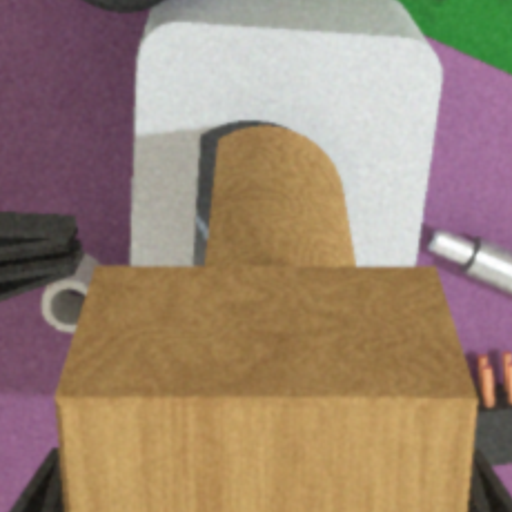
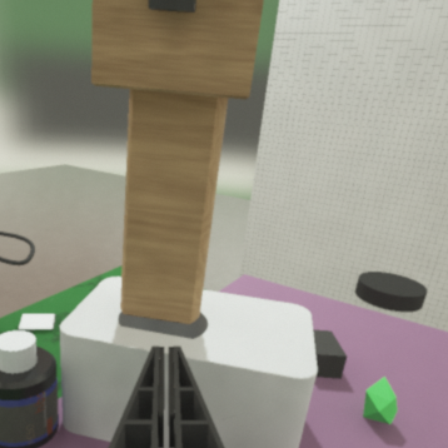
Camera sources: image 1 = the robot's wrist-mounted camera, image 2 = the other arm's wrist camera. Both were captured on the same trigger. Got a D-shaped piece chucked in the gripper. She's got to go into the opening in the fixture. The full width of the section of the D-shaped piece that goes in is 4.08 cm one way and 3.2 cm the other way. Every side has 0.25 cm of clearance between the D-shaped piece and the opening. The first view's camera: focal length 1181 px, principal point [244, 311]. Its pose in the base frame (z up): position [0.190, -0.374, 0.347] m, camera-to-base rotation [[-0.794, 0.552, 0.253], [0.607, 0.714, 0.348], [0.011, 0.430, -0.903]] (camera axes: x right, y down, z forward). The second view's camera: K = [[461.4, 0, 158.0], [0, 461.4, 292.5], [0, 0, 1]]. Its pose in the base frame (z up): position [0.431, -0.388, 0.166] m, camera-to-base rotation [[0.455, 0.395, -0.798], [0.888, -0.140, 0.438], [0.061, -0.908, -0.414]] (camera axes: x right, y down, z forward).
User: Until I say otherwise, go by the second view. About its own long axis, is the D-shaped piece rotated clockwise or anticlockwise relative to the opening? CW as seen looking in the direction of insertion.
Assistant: anticlockwise

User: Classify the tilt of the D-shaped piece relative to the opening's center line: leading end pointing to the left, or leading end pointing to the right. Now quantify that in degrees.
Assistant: left, 0.8°

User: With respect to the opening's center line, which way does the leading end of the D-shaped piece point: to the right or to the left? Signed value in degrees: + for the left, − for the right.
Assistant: +0.8

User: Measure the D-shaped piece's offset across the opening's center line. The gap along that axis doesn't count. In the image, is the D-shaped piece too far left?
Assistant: Yes

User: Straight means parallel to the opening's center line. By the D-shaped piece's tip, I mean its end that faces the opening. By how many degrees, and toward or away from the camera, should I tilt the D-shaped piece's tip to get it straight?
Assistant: 1.6 degrees, toward the camera.

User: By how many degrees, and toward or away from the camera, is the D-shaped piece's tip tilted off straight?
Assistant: 1.6 degrees, away from the camera.

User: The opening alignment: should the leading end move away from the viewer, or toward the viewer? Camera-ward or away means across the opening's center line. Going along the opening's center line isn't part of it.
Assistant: toward
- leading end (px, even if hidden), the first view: [264, 200]
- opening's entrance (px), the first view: [250, 205]
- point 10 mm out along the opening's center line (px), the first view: [250, 218]
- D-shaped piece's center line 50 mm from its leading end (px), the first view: [264, 283]
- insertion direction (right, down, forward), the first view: [-0.01, -0.43, 0.90]
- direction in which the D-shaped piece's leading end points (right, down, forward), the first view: [0.01, -0.45, 0.89]
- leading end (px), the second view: [160, 309]
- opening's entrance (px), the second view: [163, 319]
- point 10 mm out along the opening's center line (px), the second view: [164, 301]
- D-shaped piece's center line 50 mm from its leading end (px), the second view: [168, 214]
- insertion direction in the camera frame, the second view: [-0.06, 0.91, 0.41]
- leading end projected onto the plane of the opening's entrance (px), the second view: [159, 315]
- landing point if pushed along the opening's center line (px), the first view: [264, 196]

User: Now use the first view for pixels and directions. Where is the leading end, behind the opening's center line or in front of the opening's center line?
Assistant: in front

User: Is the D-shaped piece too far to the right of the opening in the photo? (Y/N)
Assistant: Y

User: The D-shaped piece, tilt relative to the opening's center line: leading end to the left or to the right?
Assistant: right

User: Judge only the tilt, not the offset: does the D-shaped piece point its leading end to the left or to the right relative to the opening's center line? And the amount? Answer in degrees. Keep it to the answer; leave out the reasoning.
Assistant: right, 1.5°
